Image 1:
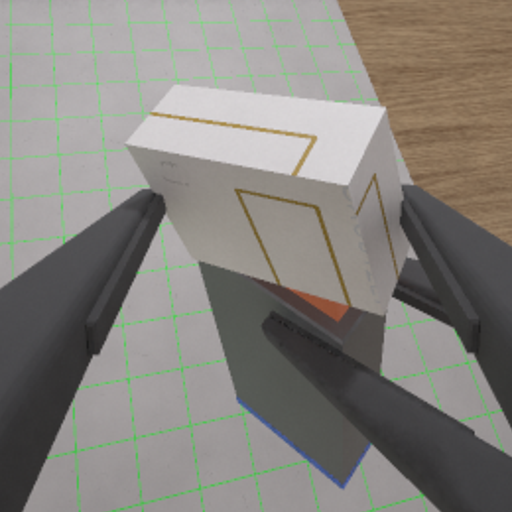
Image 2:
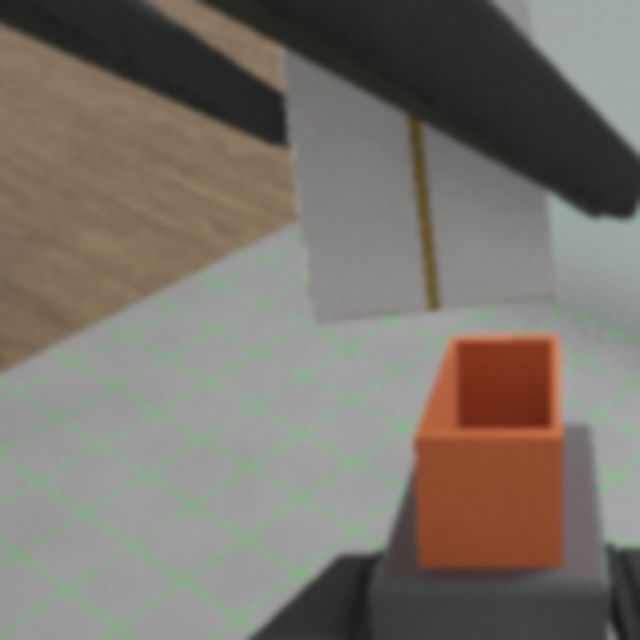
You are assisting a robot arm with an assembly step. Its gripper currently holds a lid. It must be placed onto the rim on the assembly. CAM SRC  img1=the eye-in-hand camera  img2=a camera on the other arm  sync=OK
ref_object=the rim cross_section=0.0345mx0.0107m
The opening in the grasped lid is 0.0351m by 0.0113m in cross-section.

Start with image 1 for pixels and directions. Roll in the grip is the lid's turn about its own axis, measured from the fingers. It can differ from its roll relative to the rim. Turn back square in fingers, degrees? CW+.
-27°

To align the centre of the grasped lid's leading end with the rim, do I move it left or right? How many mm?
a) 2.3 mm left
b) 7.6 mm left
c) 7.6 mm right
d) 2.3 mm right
a

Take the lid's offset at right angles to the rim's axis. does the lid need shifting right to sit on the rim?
no

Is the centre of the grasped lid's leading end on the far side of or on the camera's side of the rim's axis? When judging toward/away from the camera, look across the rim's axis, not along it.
Camera's side

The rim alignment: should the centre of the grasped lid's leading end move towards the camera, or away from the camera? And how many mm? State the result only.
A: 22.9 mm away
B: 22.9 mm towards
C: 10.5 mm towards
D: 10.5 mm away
D

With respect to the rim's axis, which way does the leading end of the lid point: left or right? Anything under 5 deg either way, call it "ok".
Right

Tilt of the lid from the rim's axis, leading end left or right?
Right

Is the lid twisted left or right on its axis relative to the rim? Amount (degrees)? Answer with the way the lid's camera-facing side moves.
Right, 12 deg

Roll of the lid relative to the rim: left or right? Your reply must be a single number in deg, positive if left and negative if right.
-12

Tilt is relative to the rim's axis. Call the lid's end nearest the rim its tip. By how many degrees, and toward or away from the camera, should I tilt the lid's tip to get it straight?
3 degrees, away from the camera.

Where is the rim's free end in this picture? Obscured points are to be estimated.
(282, 232)

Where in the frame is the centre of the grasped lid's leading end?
(296, 251)

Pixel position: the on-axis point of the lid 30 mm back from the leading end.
(250, 135)

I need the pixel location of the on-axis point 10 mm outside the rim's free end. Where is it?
(279, 201)

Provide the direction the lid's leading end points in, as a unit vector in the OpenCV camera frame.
[0.28, 0.73, 0.62]

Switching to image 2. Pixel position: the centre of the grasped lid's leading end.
(410, 309)

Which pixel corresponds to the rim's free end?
(497, 377)

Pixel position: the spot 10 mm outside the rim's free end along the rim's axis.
(495, 261)

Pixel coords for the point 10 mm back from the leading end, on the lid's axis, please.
(396, 178)

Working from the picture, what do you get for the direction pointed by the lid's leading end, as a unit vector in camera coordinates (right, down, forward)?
[0.10, 0.99, 0.11]

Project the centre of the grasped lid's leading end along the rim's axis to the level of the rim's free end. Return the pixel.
(414, 406)

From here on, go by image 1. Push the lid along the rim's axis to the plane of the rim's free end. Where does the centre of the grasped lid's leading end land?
(298, 274)

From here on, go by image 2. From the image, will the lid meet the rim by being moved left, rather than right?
No

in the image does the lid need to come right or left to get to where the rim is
right

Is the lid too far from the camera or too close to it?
Too close to the camera, by 8.2 mm.

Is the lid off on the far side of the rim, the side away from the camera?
No
